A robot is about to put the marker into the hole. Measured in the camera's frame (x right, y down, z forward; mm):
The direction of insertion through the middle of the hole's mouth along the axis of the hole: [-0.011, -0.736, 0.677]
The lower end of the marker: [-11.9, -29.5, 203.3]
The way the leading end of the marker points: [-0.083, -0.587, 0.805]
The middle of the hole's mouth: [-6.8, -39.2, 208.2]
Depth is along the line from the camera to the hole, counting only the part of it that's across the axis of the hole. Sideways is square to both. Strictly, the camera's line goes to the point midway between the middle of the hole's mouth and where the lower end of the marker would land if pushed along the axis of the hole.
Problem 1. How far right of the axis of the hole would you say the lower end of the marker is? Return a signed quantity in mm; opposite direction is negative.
-5.0
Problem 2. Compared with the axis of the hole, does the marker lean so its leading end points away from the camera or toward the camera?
Away
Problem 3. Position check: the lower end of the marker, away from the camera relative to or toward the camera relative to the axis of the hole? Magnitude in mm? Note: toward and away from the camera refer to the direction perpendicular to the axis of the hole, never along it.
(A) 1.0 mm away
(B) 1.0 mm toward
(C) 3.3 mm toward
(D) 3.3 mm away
D
